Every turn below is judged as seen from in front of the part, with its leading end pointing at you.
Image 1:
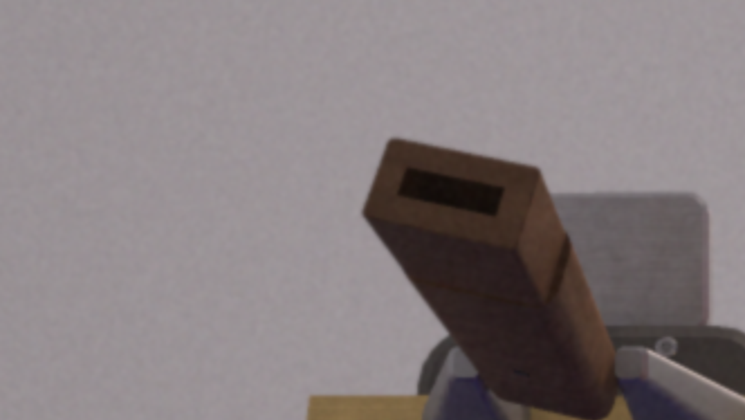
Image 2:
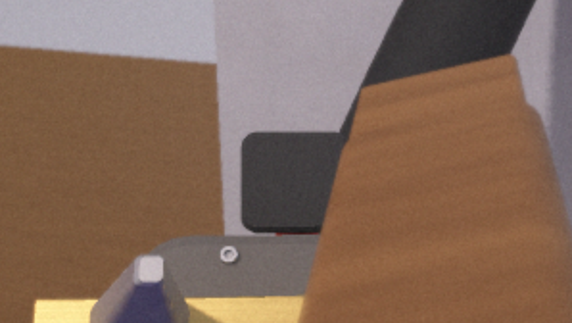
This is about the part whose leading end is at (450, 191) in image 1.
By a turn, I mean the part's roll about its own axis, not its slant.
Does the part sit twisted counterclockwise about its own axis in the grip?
no
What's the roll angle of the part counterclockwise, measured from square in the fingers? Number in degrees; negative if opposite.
-13
